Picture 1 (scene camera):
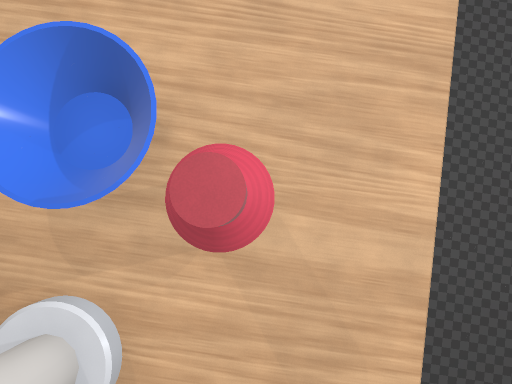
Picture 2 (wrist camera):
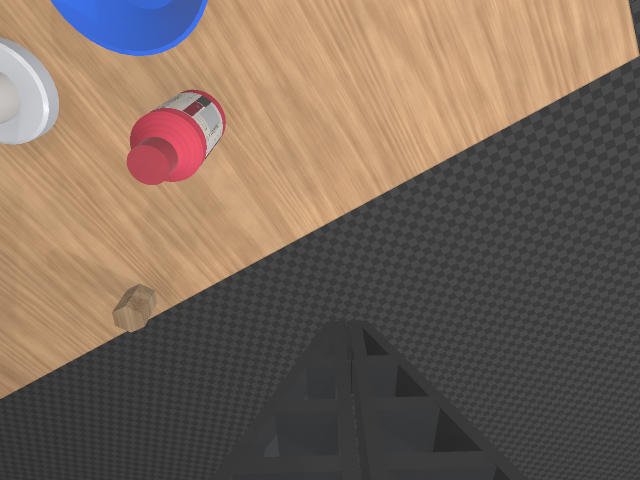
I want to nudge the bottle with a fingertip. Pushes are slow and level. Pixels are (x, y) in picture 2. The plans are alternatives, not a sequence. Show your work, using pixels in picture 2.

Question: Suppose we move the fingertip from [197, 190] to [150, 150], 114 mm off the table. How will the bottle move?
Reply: Center of mass: [180, 135]
The push is 114 mm up, and the edge of the base is 27 mm past the center of mass.
Tipping takes table friction over about 0.2, and most tables have more.
Answer: It starts to tip over.

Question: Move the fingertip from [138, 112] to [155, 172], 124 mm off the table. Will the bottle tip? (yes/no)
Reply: Center of mass: [180, 135]
The push is 124 mm up, and the edge of the base is 27 mm past the center of mass.
Tipping takes table friction over about 0.2, and most tables have more.
Answer: yes
